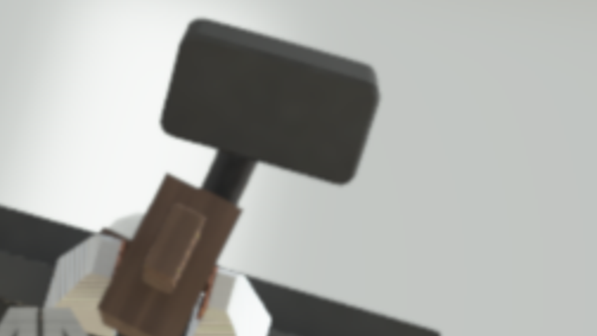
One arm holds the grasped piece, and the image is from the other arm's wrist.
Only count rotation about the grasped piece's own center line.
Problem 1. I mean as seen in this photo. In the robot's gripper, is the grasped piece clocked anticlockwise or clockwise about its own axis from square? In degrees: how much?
clockwise, 11°
